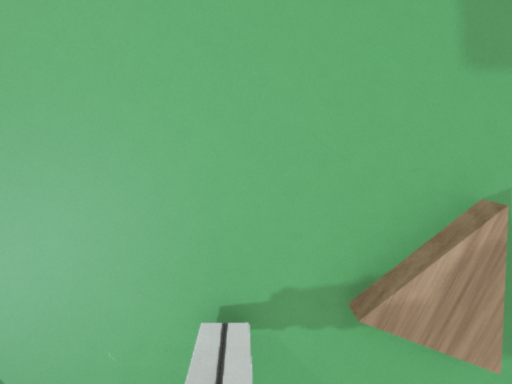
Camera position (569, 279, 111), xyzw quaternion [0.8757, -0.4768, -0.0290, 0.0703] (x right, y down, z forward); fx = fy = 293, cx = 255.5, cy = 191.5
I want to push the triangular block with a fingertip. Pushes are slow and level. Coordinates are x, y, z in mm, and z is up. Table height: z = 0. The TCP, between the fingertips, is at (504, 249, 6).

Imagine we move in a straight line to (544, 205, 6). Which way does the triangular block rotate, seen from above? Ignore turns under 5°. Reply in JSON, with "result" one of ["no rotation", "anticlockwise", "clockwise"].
{"result": "no rotation"}

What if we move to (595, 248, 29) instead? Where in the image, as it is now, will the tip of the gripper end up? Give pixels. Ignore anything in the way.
(396, 130)
